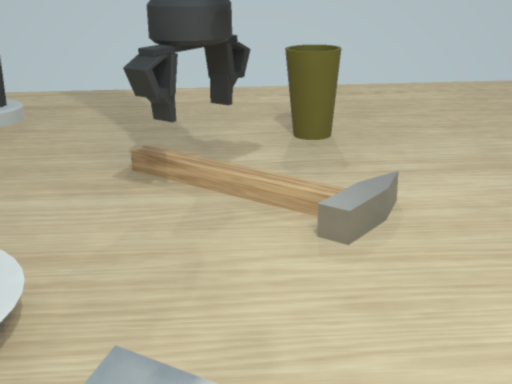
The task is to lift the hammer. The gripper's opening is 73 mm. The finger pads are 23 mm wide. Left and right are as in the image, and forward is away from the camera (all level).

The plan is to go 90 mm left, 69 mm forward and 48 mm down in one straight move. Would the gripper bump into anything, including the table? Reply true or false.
false
